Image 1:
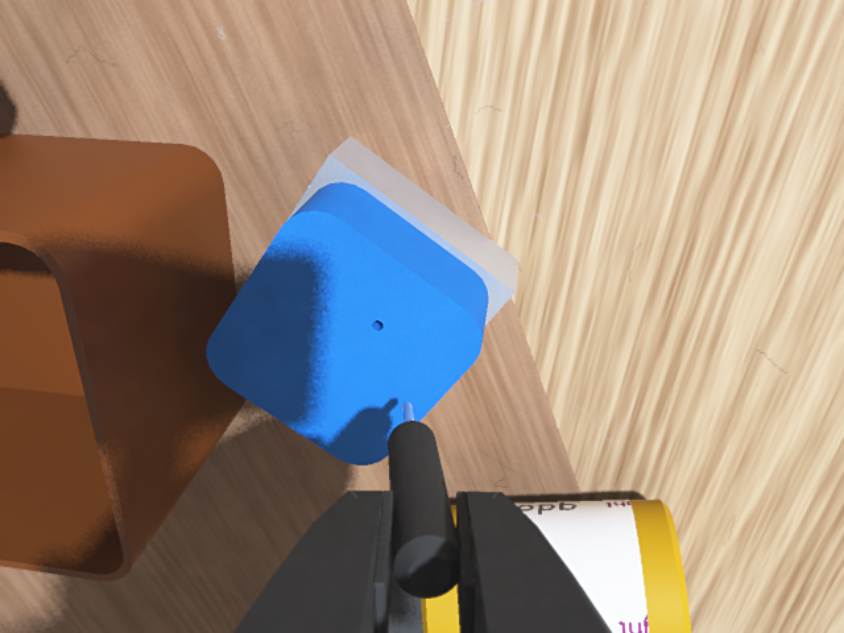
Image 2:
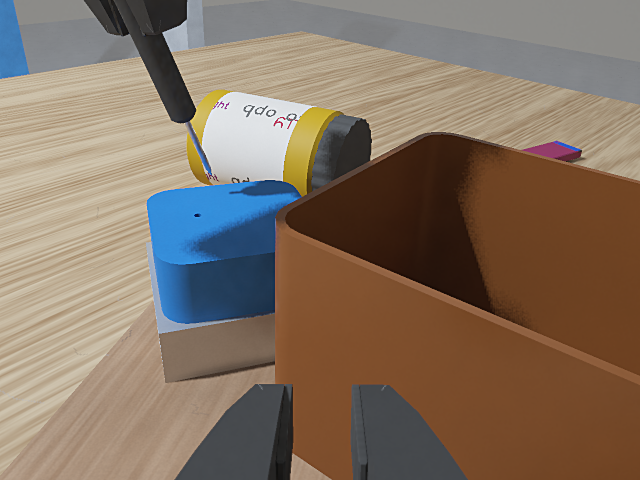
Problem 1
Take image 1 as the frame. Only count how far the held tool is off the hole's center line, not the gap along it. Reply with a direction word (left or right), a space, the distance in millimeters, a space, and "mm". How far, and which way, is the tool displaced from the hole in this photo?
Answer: right 13.2 mm
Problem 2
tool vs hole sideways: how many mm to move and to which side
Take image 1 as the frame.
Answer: 13.2 mm, left
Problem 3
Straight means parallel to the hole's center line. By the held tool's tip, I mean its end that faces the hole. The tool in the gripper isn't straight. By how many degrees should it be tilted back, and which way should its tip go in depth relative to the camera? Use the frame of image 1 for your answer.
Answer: 18°, tip toward the camera
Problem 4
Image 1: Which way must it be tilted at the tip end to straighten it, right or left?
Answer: right
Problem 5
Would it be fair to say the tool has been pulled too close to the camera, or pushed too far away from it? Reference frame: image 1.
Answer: pushed
